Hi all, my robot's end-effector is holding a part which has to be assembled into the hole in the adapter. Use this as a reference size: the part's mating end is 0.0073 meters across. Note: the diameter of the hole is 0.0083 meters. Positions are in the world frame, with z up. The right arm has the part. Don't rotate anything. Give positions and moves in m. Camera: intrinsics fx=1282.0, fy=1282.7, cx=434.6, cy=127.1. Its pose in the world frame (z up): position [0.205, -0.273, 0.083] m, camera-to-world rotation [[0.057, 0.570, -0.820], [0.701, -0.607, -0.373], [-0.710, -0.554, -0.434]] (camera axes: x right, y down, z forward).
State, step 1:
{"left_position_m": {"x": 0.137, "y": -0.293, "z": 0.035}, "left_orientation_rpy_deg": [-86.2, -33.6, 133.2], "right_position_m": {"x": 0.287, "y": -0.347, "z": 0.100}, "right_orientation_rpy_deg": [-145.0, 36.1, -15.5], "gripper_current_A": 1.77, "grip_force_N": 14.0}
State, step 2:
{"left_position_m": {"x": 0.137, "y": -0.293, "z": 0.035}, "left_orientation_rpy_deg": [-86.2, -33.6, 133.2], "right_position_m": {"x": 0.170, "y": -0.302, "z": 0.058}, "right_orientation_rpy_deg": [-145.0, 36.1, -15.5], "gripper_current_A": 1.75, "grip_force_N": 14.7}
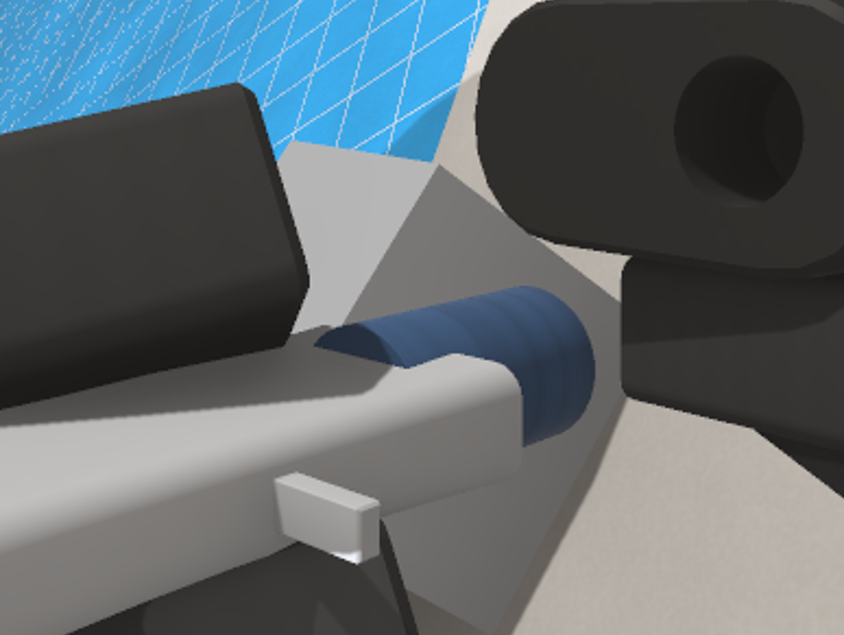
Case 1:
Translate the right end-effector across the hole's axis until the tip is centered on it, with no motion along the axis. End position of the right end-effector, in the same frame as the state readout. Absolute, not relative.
{"x": 0.165, "y": -0.294, "z": 0.064}
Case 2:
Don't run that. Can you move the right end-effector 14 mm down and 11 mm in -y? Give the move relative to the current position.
{"x": 0.000, "y": -0.011, "z": -0.014}
